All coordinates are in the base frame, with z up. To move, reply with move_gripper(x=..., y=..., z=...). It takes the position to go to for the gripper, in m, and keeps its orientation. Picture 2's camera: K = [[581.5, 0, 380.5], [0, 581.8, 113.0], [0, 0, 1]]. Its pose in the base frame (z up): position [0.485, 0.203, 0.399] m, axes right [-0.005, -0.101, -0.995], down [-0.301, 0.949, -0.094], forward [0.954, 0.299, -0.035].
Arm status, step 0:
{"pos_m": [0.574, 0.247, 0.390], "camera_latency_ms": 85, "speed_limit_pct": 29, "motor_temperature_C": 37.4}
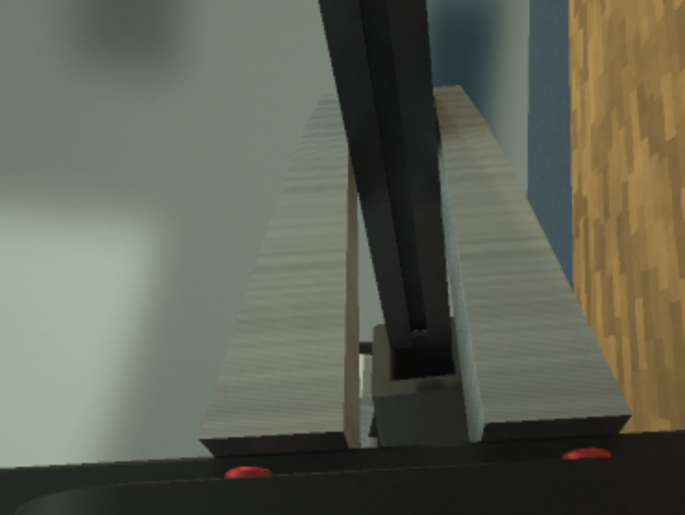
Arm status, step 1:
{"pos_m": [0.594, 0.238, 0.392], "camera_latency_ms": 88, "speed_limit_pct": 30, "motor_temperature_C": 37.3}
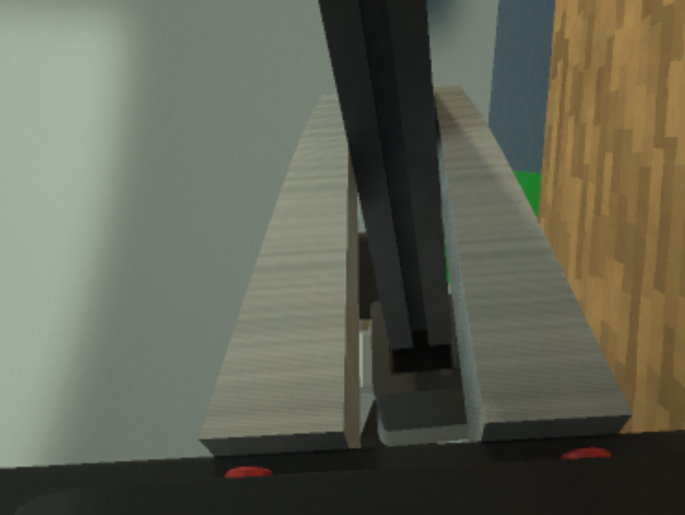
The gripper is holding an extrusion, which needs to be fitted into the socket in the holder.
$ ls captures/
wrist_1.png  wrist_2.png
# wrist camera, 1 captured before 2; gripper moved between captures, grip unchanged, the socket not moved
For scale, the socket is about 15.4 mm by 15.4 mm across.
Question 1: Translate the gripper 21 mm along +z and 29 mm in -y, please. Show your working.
Now at [0.594, 0.238, 0.392]
Move by [0.000, -0.029, 0.021]
x: 0.594 + 0.000 = 0.594
y: 0.238 - 0.029 = 0.209
z: 0.392 + 0.021 = 0.413
Final answer: move_gripper(x=0.594, y=0.209, z=0.413)

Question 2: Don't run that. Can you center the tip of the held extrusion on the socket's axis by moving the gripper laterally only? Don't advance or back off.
move_gripper(x=0.594, y=0.238, z=0.392)

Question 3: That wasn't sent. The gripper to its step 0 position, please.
move_gripper(x=0.574, y=0.247, z=0.390)
